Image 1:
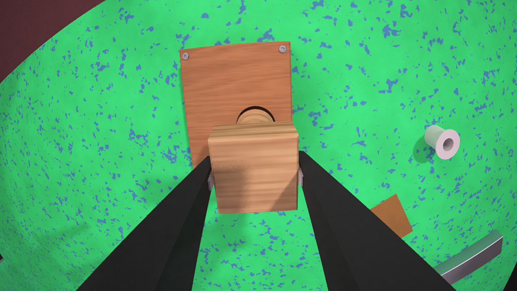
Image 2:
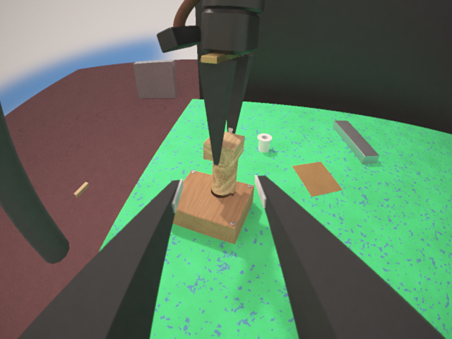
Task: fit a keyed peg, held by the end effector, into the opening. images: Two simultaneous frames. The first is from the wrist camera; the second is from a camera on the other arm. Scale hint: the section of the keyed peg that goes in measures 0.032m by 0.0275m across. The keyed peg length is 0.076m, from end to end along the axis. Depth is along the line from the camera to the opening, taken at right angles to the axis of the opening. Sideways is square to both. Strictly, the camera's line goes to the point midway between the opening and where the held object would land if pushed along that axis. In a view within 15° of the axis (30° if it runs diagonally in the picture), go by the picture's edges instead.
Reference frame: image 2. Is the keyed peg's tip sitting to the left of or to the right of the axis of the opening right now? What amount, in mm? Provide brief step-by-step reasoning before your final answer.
Tip at (221, 188), opening at (221, 190)
Gap along the axis ≈ 4.0 mm
Pushed straight in, it lands at (221, 190)
Its miss has a component of 0.5 px to the right
Scale that way ≈ 0.73 px/mm
Offset = 0.5 / 0.73 = 0.7 mm
=> 0.7 mm right
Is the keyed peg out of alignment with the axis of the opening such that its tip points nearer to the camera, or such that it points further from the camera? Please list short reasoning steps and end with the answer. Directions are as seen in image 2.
If it were straight, the keyed peg would be seen about 46° from end-on
It's seen about 51° from end-on
Its rear end leans 51 - 46 = 5° further from the camera, so its tip points nearer to the camera
=> Nearer
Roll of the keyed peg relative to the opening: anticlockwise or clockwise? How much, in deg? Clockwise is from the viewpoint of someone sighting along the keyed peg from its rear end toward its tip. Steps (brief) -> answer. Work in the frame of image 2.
Across its tip, its midline runs from (211, 185) to (232, 191)
Matched to the opening, that would run from (211, 185) to (232, 191)
So it's rolled about 0°
=> 0 deg
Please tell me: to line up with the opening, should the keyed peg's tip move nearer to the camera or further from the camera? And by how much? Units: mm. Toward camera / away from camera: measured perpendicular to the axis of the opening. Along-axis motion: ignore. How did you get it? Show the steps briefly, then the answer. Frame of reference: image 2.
Image 2: tip at (221, 188), opening at (221, 190)
Image 1: tip at (255, 127), opening at (255, 125)
Let g be the gap along the axis, d the offset away from image 2's camera, and s the offset to the right in image 2
s ≈ 0.7 mm
In image 2 it looks 2.6 mm out along the axis: 0.71 g + 0.7 d = 2.6
In image 1 it looks 1.8 mm out along the axis: 0.28 g - 0.7 d + 0.66 s = 1.8
Solving: g = 4.0 mm, d = -0.3 mm
=> 0.3 mm further
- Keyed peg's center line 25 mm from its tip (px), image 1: (255, 139)
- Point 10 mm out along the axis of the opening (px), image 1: (254, 129)
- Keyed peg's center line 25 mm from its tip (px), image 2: (222, 173)
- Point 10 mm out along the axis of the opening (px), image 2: (221, 185)
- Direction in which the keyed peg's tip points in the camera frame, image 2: [-0.06, 0.82, 0.57]
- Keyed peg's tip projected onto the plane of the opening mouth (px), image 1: (255, 126)
